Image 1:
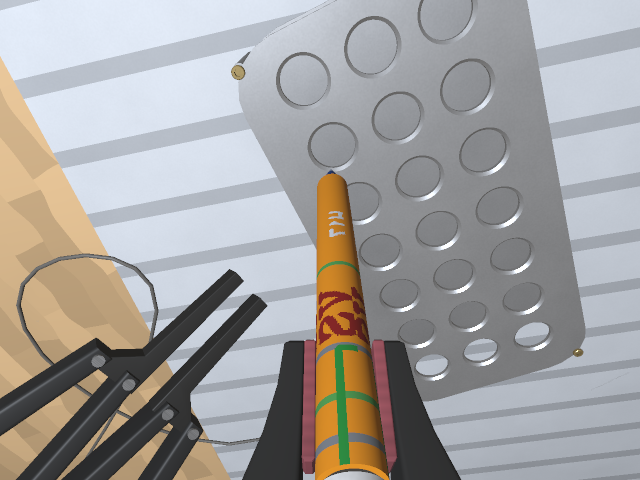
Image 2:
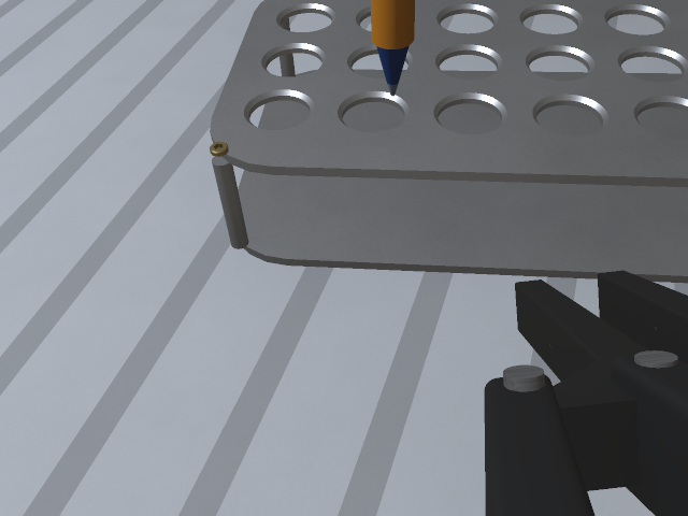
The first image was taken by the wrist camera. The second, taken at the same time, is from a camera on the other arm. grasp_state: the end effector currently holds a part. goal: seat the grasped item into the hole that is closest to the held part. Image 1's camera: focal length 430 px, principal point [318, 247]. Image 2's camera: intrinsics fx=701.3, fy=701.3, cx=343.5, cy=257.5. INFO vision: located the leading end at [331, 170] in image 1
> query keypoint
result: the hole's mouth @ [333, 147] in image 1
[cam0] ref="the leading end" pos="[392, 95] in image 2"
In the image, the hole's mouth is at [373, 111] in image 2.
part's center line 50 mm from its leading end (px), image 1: [335, 240]
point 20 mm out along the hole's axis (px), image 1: [334, 167]
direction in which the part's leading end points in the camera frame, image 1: [0.00, -0.52, 0.85]
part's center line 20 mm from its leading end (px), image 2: [392, 20]
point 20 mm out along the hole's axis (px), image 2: [371, 41]
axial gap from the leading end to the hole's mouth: 0.007 m
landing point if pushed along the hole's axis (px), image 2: [392, 119]
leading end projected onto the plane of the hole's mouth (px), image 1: [330, 163]
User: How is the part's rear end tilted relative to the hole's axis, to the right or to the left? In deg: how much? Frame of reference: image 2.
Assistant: 0°
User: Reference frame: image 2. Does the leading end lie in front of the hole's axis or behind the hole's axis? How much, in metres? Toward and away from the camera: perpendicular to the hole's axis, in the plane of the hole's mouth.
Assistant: in front, 0.004 m
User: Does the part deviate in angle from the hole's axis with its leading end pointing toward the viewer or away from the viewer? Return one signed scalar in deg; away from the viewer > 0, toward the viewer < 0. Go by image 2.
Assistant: 0
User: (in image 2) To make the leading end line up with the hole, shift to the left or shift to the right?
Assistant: left
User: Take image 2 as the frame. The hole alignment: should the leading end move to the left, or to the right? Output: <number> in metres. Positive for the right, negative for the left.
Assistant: -0.005
